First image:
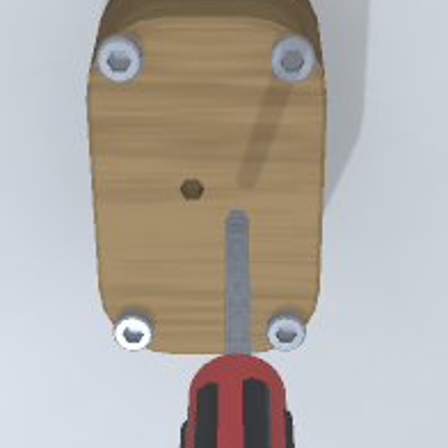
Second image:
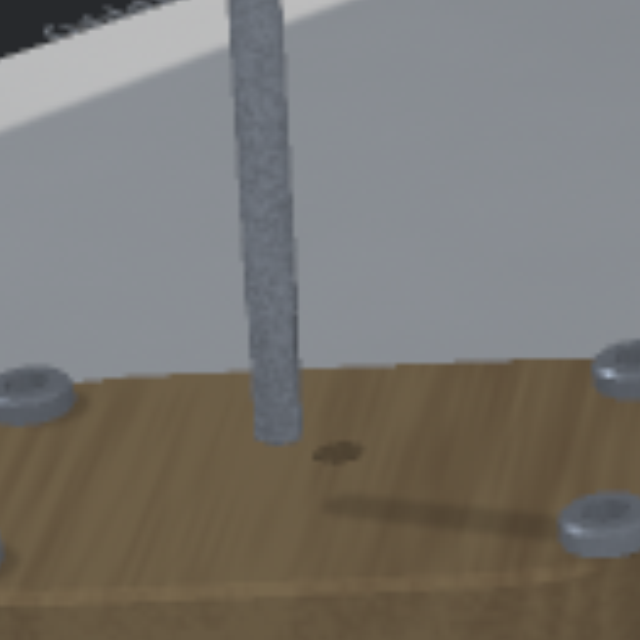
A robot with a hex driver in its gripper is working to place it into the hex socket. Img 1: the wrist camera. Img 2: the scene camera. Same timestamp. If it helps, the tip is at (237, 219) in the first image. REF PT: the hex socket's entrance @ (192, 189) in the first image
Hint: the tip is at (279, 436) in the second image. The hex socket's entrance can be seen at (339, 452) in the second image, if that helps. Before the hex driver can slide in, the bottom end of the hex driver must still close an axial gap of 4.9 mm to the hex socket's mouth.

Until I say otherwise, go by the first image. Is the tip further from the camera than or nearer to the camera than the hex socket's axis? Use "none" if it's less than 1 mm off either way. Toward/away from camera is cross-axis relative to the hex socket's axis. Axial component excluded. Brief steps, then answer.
The first image: tip at (237, 219), hex socket at (192, 189)
The second image: tip at (279, 436), hex socket at (339, 452)
Let g be the gap along the axis, d the offset away from the first image's camera, and s the offset to the right in the first image
s ≈ 7.2 mm
In the first image it looks 4.0 mm out along the axis: 0.42 g + 0.91 d - 0.03 s = 4.0
In the second image it looks 1.7 mm out along the axis: 0.9 g + 0.1 d - 0.41 s = 1.7
Solving: g = 4.9 mm, d = 2.4 mm
=> Further
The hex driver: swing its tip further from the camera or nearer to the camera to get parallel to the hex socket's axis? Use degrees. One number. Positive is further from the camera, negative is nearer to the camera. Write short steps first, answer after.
Tip at (237, 219)
50 mm back along its center line: (237, 365)
If it were straight, that would be at (236, 393)
The difference has a component of 27.4 px nearer to the camera
At about 6.7 px/mm, that's 27.4 / 6.7 = 4.1 mm
Its rear end leans asin(4.1 / 50) = 5° that way, so its tip points further from the camera
=> -5
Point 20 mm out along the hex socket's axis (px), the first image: (188, 248)
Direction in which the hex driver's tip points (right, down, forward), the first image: [0.00, -0.57, 0.82]
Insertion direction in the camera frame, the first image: [0.00, -0.63, 0.78]
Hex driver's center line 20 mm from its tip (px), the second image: (264, 174)
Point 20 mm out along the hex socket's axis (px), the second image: (303, 198)
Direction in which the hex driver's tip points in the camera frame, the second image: [-0.03, 0.87, 0.49]
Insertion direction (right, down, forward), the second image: [0.05, 0.87, 0.49]
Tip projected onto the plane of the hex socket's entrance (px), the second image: (288, 498)
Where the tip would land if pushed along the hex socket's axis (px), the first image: (237, 205)
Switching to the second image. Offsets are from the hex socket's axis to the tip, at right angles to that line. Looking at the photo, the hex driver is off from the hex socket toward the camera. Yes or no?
Yes
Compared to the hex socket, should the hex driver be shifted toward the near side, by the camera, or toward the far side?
Toward the far side, 6.4 mm.
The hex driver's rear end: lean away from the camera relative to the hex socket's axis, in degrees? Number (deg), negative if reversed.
-1
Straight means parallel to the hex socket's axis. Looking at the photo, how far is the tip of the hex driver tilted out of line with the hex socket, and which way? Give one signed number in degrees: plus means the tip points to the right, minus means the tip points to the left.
-5°
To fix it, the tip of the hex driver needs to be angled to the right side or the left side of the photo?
It needs to be angled to the right side.
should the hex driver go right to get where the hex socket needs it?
yes
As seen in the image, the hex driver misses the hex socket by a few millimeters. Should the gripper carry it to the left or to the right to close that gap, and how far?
To the right, 4.1 mm
